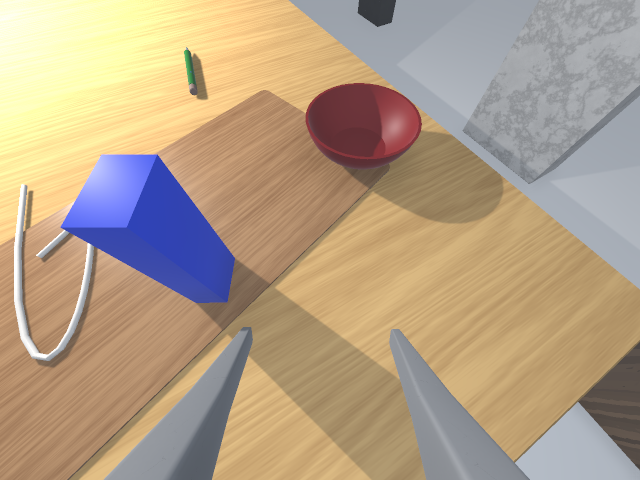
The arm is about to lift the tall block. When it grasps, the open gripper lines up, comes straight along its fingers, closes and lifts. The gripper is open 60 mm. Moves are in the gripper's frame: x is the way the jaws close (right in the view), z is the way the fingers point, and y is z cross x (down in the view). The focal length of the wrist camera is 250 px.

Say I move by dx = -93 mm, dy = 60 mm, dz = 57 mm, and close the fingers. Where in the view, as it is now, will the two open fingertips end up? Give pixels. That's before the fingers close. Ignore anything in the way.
(154, 339) and (235, 341)

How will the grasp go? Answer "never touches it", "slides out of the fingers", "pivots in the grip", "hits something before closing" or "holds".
never touches it

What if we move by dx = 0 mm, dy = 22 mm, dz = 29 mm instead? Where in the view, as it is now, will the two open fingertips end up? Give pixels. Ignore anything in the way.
(269, 326) and (373, 327)

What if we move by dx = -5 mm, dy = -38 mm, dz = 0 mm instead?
(228, 254) and (387, 256)

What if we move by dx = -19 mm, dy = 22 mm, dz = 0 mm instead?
(216, 370) and (344, 372)

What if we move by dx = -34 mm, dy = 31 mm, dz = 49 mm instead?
(225, 315) and (315, 316)
